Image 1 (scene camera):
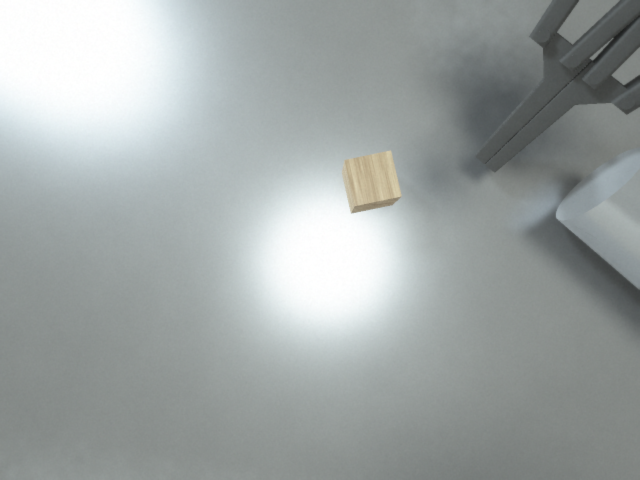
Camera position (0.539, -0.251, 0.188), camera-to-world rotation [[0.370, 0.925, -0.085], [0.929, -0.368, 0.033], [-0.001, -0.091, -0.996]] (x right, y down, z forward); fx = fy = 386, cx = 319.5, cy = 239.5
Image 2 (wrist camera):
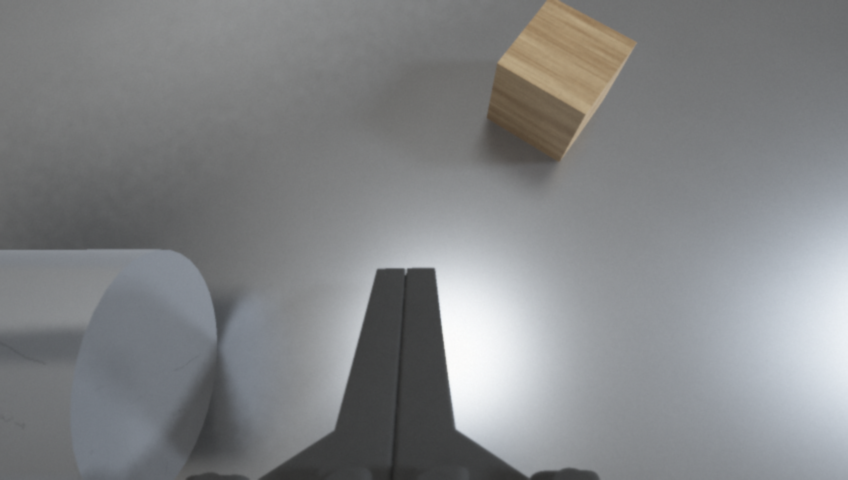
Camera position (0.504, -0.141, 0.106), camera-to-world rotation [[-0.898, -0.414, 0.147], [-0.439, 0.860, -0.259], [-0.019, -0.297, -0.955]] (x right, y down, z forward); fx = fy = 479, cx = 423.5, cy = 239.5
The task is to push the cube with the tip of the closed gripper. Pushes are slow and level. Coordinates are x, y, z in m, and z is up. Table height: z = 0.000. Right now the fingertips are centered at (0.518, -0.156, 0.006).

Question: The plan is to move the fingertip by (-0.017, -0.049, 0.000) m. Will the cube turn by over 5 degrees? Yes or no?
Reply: Yes

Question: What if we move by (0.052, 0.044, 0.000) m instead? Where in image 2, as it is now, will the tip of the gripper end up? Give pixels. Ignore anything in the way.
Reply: (82, 373)

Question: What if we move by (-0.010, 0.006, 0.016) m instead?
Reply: (435, 325)

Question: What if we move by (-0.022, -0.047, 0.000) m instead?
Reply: (583, 150)
